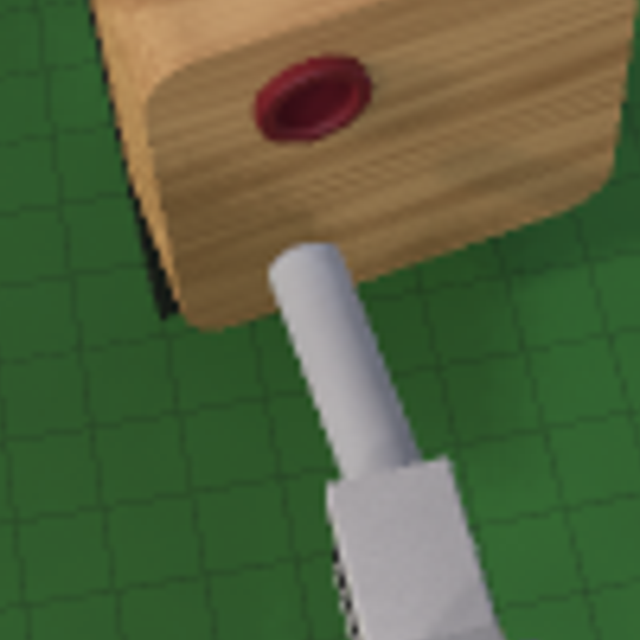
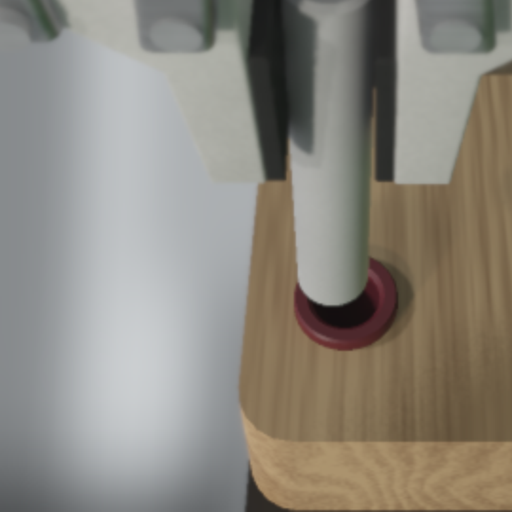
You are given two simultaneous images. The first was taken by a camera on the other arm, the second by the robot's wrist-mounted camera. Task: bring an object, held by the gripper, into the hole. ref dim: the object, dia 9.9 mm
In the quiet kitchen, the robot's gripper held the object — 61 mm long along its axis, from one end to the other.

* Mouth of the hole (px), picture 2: (345,295)
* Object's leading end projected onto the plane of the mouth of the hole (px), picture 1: (246,126)
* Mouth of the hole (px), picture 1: (316,108)
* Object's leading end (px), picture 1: (302,259)
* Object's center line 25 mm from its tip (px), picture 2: (331,177)
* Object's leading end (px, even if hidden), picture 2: (333,276)
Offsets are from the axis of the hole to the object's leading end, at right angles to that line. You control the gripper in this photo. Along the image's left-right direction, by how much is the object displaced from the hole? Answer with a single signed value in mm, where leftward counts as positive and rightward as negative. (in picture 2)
+1.8 mm
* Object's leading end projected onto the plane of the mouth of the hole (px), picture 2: (336,352)
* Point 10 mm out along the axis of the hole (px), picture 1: (342,166)
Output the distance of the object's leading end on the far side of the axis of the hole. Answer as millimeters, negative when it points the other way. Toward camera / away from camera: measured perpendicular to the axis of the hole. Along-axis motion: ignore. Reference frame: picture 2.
-10.1
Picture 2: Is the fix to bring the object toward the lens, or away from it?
Away from the lens, 10.1 mm.
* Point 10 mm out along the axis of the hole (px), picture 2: (344,262)
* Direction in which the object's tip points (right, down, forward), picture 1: [-0.33, -0.78, 0.53]
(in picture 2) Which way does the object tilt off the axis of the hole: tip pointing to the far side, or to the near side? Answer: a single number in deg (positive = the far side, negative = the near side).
2
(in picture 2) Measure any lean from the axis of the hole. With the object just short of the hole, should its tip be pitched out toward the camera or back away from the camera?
Out toward the camera
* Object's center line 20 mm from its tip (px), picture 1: (352,390)
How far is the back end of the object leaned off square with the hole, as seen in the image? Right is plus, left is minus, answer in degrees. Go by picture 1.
-2°
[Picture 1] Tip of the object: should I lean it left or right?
Left.
